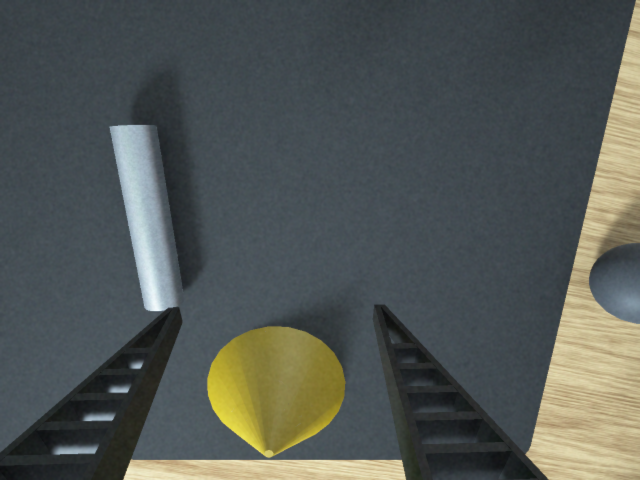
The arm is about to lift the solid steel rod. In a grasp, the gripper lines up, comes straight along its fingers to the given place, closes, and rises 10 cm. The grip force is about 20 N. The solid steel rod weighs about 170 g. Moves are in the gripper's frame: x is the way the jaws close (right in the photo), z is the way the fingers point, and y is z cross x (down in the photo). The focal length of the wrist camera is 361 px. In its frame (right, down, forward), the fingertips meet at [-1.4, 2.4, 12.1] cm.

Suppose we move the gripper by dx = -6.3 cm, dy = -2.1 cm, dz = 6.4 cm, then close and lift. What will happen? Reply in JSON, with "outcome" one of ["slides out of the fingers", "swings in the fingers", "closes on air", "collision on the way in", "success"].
{"outcome": "success"}

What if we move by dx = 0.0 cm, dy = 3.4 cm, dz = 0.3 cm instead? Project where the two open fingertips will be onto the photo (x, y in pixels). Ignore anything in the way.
[199, 374] and [364, 371]

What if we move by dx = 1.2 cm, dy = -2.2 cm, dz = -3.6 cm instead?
[170, 348] and [462, 343]

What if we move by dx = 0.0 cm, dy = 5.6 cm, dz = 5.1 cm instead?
[229, 329] and [349, 327]

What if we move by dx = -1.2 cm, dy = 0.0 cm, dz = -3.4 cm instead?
[88, 410] and [346, 404]
